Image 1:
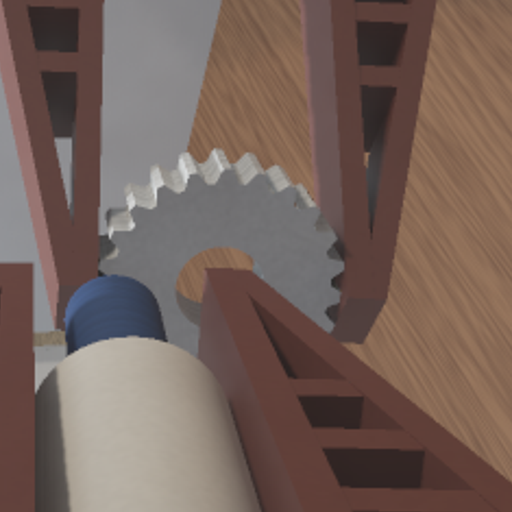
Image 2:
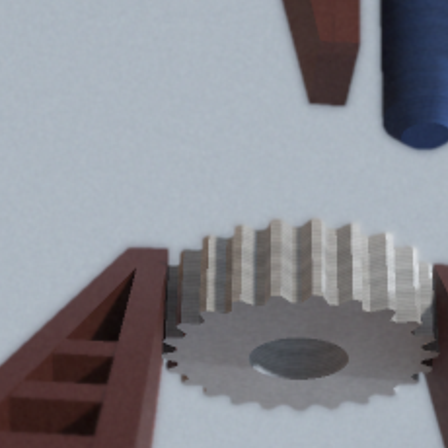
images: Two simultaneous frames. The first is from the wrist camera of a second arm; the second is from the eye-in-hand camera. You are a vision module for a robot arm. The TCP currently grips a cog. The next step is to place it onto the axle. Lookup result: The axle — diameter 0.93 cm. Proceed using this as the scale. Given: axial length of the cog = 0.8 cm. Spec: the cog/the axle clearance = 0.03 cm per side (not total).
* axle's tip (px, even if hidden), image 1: (111, 312)
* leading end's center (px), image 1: (220, 289)
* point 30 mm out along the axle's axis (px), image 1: (98, 219)
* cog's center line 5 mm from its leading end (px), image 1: (214, 273)
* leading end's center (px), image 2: (298, 287)
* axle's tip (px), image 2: (426, 137)
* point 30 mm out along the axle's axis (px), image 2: (437, 402)
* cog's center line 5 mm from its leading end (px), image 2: (298, 331)
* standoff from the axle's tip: 16.7 mm
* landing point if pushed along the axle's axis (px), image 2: (299, 148)
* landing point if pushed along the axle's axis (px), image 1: (241, 348)
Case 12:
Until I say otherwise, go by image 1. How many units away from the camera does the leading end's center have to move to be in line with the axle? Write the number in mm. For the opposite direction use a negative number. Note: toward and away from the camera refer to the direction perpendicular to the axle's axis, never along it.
-7.1
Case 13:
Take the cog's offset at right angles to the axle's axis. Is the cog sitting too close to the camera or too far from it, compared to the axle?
Too far
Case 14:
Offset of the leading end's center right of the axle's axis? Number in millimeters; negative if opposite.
11.4
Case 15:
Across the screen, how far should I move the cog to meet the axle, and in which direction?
11.4 mm to the left
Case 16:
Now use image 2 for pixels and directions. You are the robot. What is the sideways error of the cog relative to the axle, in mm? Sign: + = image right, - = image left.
-13.3 mm
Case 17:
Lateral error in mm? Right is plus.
-13.3 mm
